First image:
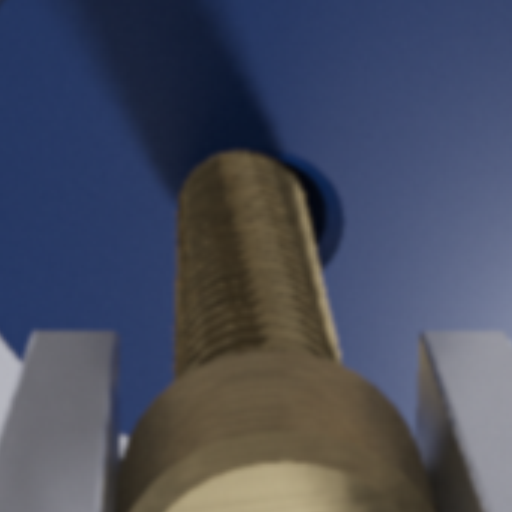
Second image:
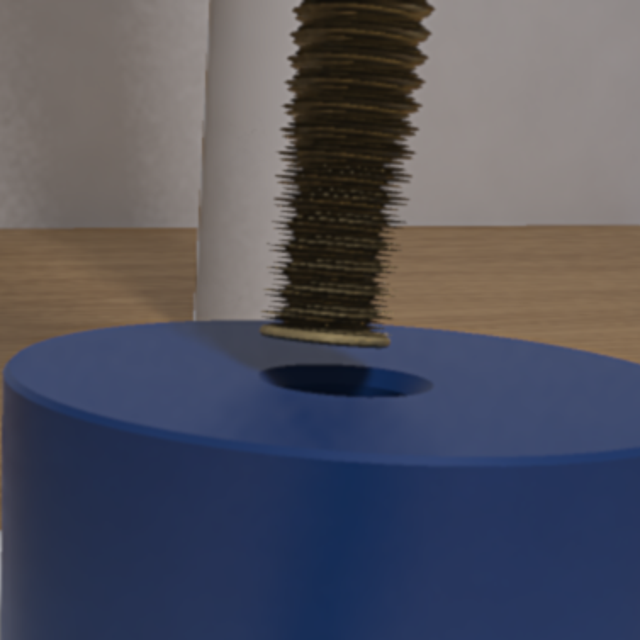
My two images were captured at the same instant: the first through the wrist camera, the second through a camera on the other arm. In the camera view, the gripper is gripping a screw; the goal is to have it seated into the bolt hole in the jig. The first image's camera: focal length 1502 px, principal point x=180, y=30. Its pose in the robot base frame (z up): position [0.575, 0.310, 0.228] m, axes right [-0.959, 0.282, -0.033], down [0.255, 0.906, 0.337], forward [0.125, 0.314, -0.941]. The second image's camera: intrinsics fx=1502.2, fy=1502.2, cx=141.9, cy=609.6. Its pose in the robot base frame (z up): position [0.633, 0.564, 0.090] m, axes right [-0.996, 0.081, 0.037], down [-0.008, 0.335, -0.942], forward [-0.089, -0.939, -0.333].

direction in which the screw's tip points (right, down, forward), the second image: [-0.09, 0.97, 0.23]
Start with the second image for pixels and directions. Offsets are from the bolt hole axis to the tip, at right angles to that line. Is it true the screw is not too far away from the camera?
No
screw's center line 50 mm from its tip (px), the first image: x=260, y=401
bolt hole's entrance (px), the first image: x=263, y=222
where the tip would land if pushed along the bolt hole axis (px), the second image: x=321, y=372
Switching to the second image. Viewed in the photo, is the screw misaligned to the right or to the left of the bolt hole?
Left
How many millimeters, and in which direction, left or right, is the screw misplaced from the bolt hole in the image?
2.8 mm, left
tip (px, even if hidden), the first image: x=239, y=209
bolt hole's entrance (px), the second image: x=345, y=379
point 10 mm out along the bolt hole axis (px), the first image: x=265, y=261
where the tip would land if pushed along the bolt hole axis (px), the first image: x=239, y=196
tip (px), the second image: x=324, y=341
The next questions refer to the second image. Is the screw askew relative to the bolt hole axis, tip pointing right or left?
left
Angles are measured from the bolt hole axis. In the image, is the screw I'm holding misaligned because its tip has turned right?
No
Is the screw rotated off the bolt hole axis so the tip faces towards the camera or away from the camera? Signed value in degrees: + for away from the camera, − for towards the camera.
-6
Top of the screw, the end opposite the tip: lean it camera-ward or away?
Camera-ward
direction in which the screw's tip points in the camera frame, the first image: [0.00, -0.23, 0.97]
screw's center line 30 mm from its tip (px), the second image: x=355, y=72
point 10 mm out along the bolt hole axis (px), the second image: x=352, y=292
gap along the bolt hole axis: 3.6 mm
